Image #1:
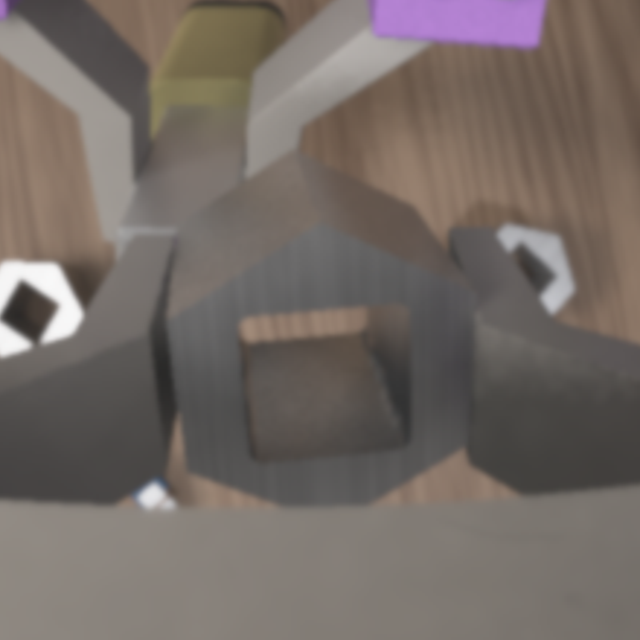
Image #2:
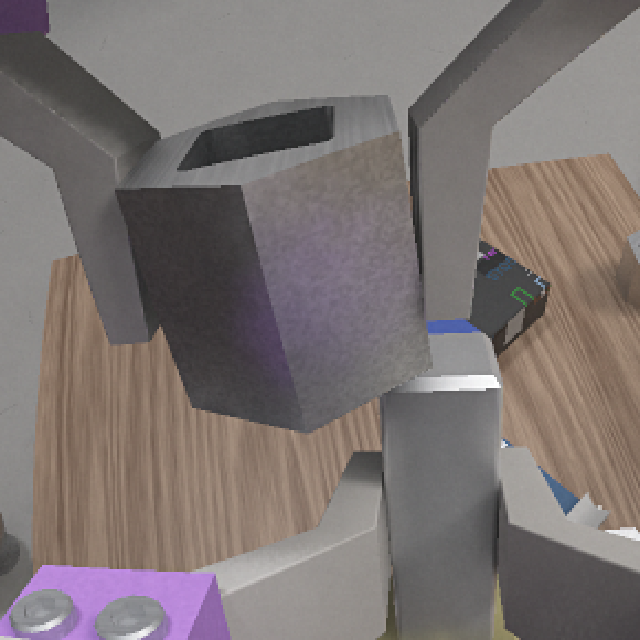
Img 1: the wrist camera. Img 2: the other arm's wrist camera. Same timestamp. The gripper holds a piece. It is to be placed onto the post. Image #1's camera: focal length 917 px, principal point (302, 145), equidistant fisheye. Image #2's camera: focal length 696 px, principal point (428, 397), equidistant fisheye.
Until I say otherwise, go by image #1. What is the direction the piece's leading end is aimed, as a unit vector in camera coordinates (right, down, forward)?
[-0.10, -0.23, 0.97]
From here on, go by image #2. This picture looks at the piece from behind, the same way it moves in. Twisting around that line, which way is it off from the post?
Counterclockwise.
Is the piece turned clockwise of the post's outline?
No.
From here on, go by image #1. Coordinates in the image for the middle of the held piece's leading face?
(300, 278)
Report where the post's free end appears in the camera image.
(175, 286)
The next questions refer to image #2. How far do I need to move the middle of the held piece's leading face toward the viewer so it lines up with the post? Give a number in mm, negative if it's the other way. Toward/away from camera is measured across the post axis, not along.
-2.0
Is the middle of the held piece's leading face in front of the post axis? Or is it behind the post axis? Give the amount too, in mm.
2.0 mm in front
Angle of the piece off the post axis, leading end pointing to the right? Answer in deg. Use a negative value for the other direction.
+6
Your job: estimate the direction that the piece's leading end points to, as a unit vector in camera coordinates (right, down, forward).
[0.11, 0.78, 0.61]
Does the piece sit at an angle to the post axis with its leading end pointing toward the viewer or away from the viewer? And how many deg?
8 deg away
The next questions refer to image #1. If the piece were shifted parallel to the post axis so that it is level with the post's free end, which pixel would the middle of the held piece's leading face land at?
(300, 267)
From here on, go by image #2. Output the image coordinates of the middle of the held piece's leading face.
(311, 351)
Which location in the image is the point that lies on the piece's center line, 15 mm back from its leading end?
(278, 216)
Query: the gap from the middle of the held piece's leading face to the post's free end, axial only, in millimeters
2.3
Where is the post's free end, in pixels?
(437, 354)
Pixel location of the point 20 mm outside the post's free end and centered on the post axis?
(432, 167)
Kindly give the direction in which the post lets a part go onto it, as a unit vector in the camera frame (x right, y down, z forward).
[0.03, 0.88, 0.48]
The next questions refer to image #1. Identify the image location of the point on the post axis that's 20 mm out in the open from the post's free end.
(148, 404)
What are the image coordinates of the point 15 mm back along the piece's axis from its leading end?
(316, 342)
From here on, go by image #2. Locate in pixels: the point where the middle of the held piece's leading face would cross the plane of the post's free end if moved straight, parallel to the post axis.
(313, 371)
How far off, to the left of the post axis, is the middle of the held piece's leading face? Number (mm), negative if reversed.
+13.1
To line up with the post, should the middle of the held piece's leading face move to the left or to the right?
Right
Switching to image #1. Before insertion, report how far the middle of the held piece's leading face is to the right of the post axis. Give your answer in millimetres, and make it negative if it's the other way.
+12.6
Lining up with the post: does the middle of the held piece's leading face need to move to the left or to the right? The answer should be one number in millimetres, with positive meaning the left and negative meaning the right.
+12.6
